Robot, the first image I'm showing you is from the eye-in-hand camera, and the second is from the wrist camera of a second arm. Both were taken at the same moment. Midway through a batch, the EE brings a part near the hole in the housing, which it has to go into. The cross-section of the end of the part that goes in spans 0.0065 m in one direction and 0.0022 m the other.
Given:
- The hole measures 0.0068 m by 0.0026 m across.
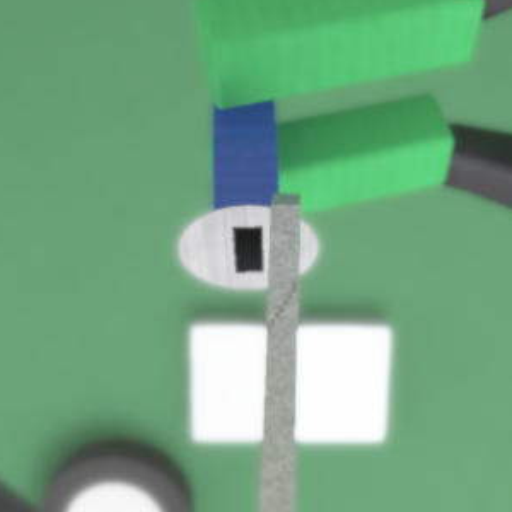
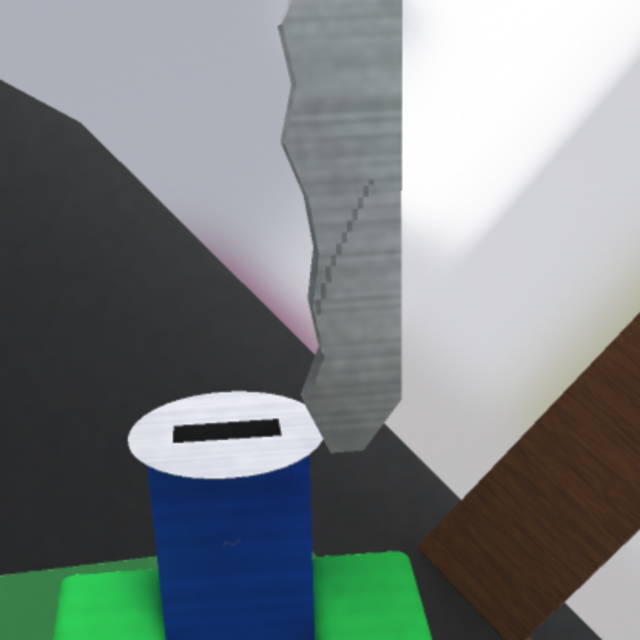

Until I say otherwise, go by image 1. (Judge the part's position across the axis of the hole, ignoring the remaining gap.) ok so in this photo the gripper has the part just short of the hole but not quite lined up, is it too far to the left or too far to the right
too far to the right

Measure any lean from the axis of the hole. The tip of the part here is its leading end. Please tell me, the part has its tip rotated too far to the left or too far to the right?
Too far to the right.

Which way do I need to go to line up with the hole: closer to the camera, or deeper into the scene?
Deeper into the scene.
